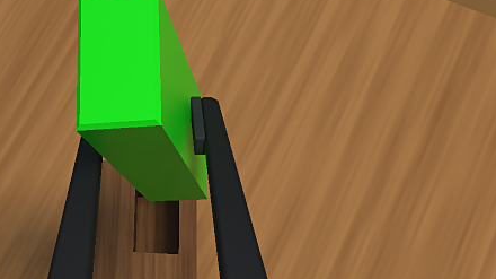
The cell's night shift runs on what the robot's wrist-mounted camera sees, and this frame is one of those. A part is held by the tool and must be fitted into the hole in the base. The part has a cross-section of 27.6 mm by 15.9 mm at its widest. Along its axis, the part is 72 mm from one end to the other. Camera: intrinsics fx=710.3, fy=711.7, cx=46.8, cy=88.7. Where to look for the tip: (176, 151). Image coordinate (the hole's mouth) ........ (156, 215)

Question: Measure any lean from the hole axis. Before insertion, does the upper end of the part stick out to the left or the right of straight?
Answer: left
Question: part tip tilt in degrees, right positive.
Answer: 11
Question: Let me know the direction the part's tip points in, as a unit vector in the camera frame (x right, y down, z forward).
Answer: [0.32, 0.33, 0.89]
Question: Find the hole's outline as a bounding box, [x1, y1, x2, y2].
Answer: [133, 178, 179, 254]
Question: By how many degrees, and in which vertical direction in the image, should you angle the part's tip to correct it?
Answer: 3° down
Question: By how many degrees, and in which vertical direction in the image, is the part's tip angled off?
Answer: 3° up
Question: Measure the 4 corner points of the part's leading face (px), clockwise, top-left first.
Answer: (150, 109), (200, 105), (204, 196), (152, 198)
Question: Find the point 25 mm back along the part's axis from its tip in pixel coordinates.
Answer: (160, 126)
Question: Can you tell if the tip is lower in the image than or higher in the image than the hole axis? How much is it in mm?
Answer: lower, 0.6 mm
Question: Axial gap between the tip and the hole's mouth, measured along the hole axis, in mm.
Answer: Unclear when looking along the axis: about 64 to 93 mm. A look from the side would help.
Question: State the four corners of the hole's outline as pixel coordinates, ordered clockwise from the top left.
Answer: (135, 178), (179, 179), (178, 254), (133, 251)
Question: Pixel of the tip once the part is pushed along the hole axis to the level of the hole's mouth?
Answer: (171, 216)
